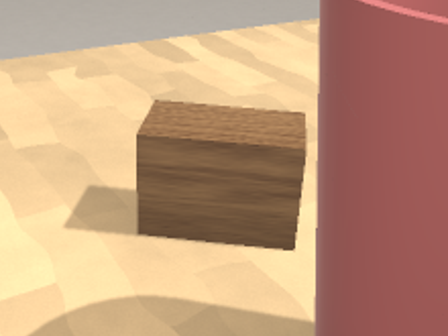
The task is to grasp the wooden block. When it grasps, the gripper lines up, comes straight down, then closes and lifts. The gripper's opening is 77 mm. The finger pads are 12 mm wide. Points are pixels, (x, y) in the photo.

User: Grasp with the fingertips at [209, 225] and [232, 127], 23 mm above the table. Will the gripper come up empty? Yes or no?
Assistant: No
